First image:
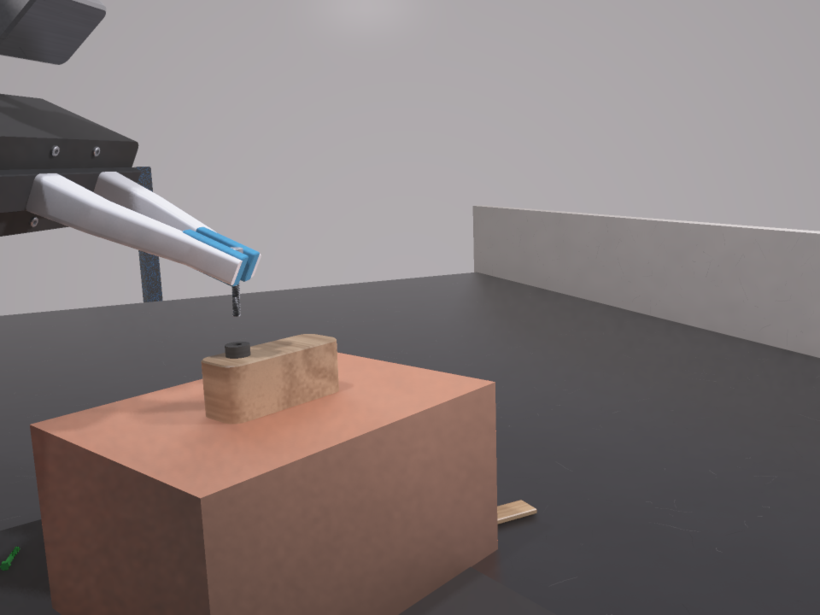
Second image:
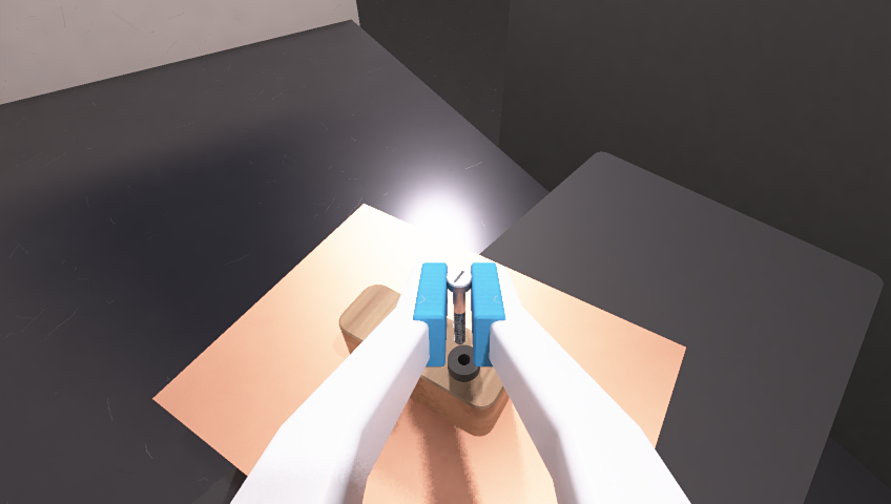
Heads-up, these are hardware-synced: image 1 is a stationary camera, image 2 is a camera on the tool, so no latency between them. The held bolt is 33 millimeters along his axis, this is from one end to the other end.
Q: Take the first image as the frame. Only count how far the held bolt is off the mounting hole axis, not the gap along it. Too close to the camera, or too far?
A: Too far.
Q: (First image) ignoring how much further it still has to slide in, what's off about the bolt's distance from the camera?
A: it's too far
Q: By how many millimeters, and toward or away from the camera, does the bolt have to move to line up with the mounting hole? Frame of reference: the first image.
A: 1.4 mm toward the camera.
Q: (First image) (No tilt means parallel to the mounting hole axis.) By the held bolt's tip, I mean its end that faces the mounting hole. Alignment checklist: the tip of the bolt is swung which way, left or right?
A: left
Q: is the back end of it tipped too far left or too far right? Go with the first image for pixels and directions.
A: right
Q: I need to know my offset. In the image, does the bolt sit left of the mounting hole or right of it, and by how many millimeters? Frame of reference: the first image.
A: Right of it, 0.6 mm
